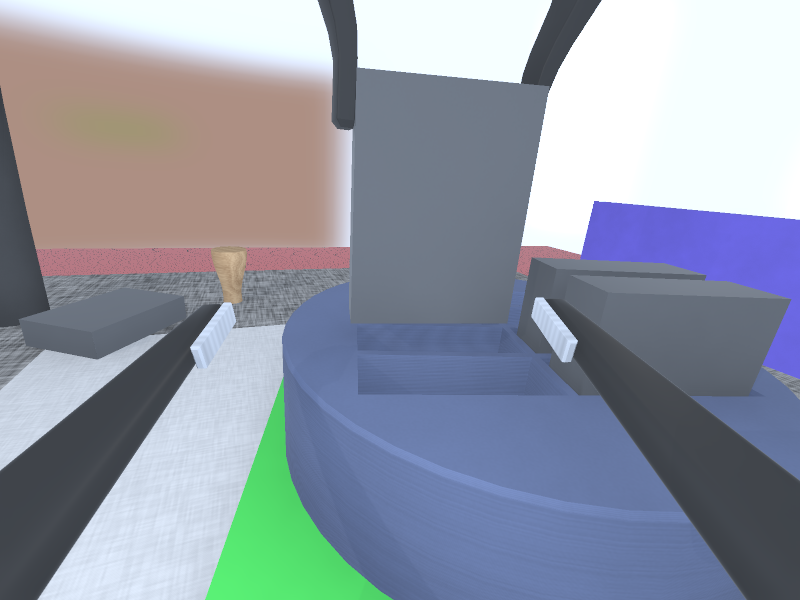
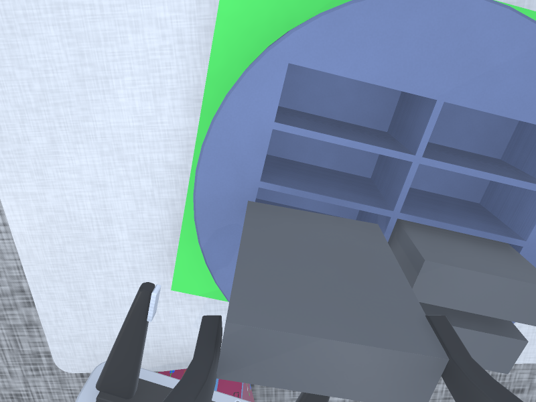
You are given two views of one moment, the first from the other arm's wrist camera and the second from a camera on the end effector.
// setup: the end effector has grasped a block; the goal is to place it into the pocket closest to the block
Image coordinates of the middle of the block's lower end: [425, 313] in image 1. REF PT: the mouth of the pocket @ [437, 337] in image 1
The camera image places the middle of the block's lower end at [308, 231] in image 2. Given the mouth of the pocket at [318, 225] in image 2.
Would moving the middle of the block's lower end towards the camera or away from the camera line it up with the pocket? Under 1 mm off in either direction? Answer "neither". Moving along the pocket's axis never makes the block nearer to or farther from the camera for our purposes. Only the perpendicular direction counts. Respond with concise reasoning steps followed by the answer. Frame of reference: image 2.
Image 2: leading end at [308, 231], pocket at [318, 225]
Image 1: leading end at [425, 313], pocket at [437, 337]
Let g be the gap along the axis, d the offset away from image 2's camera, and s the offset to the right in image 2
s ≈ -5.0 mm
In image 2 it looks 1.7 mm out along the axis: 0.45 g + 0.89 d + 0.03 s = 1.7
In image 1 it looks 8.7 mm out along the axis: 0.92 g - 0.3 d + 0.27 s = 8.7
Solving: g = 10.0 mm, d = -3.0 mm
=> Away

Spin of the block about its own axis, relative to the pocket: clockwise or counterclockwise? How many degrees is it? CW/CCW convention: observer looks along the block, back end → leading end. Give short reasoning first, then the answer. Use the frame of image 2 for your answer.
Across its leading end, its midline runs from [244, 220] to [371, 242]
Matched to the pocket, that would run from [245, 217] to [370, 245]
So it's rolled about 3° counterclockwise
=> 3° counterclockwise

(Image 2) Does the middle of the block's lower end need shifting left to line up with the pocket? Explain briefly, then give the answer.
Leading end at [308, 231], pocket at [318, 225]
Gap along the axis ≈ 9.9 mm
Pushed straight in, it lands at [306, 222]
Its miss has a component of 10.5 px left
Scale that way ≈ 2.11 px/mm
Offset = 10.5 / 2.11 = 5.0 mm
=> No

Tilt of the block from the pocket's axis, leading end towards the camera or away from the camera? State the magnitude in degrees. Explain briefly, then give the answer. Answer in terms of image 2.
If it were straight, the block would be seen about 28° from end-on
It's seen about 28° from end-on
Its back end leans 28 - 28 = 0°
=> 0°

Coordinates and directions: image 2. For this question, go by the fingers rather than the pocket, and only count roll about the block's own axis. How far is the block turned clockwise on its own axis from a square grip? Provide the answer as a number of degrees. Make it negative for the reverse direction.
10

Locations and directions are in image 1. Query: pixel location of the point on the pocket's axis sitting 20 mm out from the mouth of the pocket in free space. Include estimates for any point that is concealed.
[442, 290]

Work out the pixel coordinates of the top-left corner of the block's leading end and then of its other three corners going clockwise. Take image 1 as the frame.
[348, 304], [487, 305], [507, 323], [350, 323]

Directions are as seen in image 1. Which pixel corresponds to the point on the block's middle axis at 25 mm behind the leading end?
[431, 250]

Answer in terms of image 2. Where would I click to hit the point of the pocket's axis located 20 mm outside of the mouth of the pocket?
[323, 246]

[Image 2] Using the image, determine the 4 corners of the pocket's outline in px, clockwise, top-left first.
[258, 187], [391, 217], [373, 261], [247, 233]

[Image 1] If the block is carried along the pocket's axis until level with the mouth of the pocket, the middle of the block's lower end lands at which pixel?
[422, 336]
